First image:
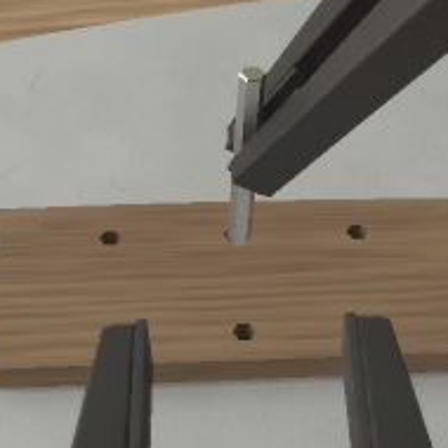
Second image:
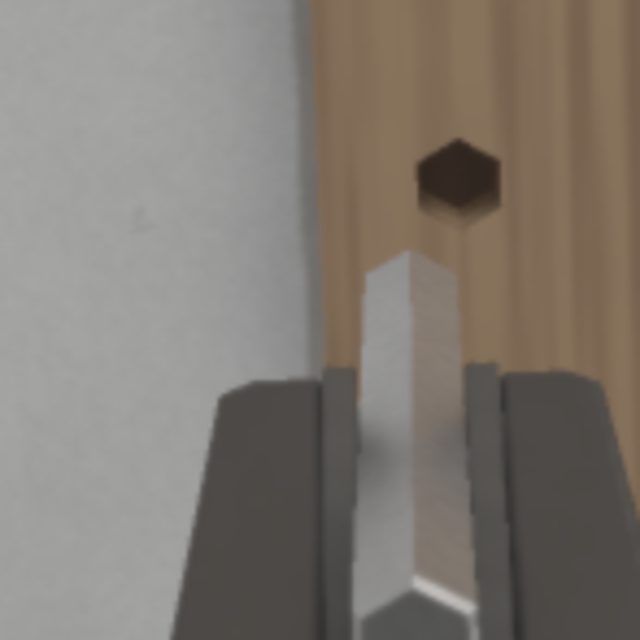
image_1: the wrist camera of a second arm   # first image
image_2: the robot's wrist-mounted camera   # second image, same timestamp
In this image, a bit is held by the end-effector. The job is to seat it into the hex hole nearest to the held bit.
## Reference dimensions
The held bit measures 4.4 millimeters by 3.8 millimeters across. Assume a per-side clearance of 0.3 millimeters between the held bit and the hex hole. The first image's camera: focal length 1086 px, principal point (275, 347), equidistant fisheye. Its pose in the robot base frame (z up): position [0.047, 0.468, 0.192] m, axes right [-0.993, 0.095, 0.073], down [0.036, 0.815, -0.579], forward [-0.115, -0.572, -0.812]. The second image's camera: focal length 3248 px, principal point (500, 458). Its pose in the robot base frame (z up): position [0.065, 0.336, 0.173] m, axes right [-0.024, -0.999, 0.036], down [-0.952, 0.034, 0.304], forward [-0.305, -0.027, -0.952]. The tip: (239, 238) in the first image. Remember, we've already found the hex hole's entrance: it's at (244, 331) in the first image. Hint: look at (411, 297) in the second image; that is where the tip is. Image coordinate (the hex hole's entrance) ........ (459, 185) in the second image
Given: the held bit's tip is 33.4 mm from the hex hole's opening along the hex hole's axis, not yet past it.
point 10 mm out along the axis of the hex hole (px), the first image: (246, 302)
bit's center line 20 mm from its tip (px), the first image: (245, 162)
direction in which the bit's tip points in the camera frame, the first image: [-0.08, 0.57, 0.82]
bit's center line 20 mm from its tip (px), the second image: (413, 441)
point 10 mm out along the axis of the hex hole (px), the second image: (463, 230)
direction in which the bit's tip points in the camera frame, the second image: [-0.03, -0.31, 0.95]
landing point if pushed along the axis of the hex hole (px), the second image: (405, 132)
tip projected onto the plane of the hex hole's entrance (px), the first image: (231, 342)
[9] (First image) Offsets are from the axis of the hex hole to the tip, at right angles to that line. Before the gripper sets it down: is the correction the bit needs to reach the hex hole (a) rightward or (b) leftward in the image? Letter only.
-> a
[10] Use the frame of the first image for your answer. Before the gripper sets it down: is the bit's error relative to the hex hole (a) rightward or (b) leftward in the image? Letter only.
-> b
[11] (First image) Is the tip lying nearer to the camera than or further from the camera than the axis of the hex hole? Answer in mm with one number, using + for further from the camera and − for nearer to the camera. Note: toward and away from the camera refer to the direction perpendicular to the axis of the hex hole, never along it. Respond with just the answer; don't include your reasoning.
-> -3
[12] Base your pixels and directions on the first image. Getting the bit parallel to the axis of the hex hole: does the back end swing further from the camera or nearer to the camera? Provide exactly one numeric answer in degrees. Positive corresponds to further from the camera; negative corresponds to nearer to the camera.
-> 0
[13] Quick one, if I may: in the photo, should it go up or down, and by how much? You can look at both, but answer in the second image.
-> Down, 3 mm
